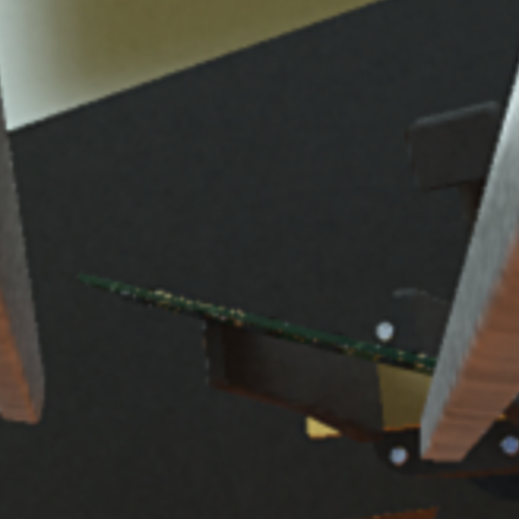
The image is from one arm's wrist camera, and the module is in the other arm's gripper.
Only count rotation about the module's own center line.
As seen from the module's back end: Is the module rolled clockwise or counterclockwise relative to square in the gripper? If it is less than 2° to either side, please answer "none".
counterclockwise
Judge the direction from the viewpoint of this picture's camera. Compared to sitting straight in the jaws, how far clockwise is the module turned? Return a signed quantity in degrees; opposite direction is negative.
21
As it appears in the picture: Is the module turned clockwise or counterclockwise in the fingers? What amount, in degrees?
clockwise, 21°
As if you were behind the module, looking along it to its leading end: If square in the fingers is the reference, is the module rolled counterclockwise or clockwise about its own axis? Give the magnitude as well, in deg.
counterclockwise, 21°
